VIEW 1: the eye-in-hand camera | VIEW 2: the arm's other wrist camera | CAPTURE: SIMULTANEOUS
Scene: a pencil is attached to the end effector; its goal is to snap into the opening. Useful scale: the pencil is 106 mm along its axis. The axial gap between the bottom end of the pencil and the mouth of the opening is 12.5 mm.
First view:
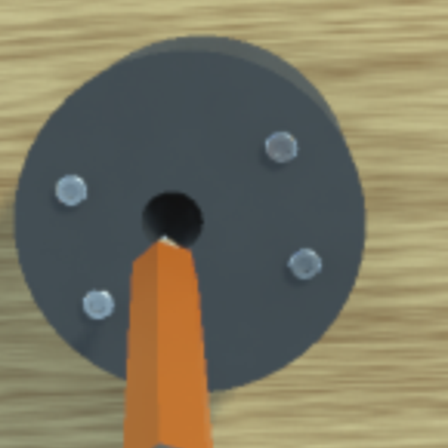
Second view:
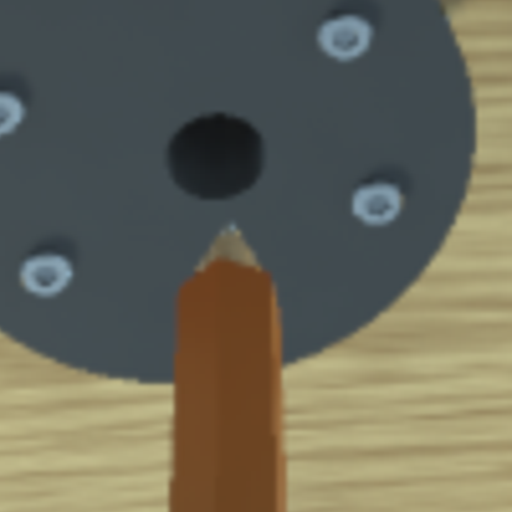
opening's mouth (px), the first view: (172, 221)
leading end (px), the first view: (164, 240)
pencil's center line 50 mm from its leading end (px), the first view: (167, 393)
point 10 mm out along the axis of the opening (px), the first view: (166, 236)
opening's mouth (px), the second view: (216, 157)
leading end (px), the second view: (229, 227)
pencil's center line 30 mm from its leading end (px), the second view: (229, 411)
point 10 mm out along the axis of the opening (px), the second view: (226, 213)
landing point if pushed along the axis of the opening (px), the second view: (217, 157)
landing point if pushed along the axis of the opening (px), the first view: (171, 221)
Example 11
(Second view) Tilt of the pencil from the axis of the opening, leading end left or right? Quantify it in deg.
right, 4°
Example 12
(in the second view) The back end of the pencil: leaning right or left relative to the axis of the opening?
left
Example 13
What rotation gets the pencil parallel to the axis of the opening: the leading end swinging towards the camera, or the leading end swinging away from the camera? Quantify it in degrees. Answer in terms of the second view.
towards, 5°
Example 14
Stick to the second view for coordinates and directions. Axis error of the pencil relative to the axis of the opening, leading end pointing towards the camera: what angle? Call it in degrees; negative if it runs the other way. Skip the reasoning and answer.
-5
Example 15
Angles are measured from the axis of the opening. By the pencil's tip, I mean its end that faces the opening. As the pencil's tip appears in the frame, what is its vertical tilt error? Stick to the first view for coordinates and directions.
Tip tilted up
